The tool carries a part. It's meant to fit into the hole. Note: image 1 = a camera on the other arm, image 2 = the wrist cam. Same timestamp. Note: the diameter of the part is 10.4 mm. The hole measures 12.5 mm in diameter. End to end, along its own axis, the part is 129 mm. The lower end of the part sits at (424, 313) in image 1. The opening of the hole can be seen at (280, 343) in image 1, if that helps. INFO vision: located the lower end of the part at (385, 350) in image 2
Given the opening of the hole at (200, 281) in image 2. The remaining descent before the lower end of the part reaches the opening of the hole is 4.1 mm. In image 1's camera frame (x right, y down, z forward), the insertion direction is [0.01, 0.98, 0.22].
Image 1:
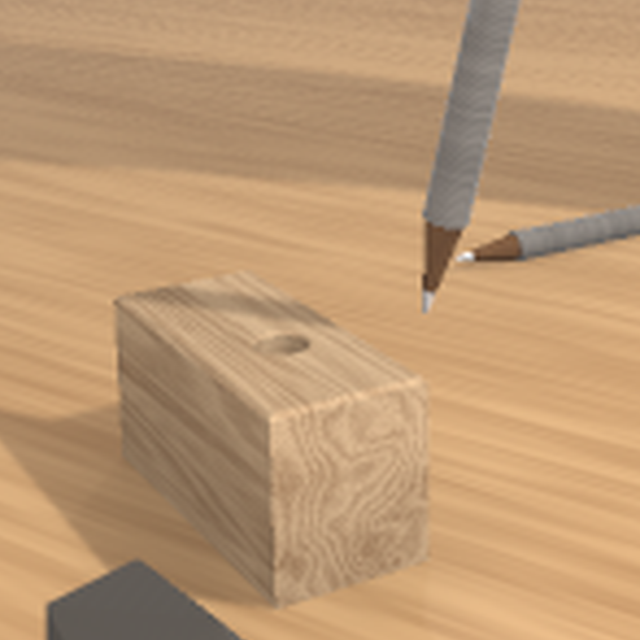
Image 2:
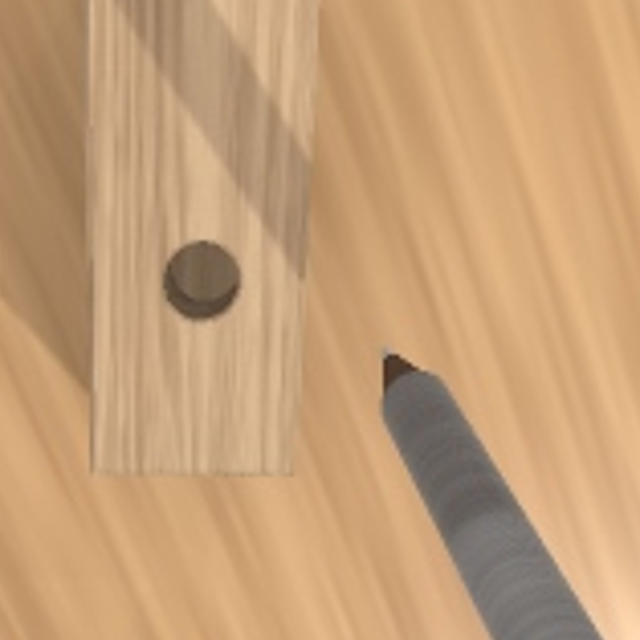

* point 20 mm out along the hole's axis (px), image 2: (194, 300)
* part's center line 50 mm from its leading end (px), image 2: (458, 482)
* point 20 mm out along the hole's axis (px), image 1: (277, 256)

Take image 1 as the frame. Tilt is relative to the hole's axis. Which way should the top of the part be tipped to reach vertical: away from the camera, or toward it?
away
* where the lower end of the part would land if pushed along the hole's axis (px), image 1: (424, 330)
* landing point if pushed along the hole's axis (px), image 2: (383, 345)

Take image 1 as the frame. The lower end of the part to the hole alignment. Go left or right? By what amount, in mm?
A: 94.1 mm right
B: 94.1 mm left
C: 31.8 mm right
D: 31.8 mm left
D

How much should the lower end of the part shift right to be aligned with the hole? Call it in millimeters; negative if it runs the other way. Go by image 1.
-31.8
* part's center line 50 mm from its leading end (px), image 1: (472, 101)

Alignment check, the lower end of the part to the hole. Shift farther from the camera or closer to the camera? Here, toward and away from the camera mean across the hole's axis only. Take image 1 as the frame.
closer

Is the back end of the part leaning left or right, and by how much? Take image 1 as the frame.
Right, 12°
